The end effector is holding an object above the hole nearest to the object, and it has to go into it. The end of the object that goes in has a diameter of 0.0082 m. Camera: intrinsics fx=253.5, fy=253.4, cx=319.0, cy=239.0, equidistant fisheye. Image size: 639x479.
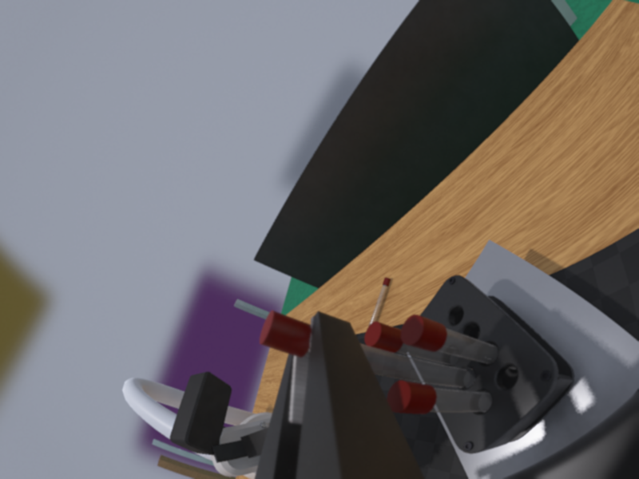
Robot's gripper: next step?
It's lined up and straight, so guide it straight in.
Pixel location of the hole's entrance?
[465, 377]
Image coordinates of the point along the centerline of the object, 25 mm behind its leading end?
[427, 372]
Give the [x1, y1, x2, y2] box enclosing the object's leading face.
[456, 370, 470, 386]
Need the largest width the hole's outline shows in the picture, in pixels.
22
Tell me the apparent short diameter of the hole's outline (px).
17
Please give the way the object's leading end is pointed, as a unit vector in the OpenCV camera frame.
[0.87, 0.42, 0.25]
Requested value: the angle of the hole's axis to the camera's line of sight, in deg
34.0
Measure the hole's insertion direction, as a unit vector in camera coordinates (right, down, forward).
[0.87, 0.42, 0.25]
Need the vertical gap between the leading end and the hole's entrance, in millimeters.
1.8
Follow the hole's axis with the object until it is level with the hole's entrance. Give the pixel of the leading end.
[465, 378]
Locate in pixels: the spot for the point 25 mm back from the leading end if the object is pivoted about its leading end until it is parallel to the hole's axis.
[426, 372]
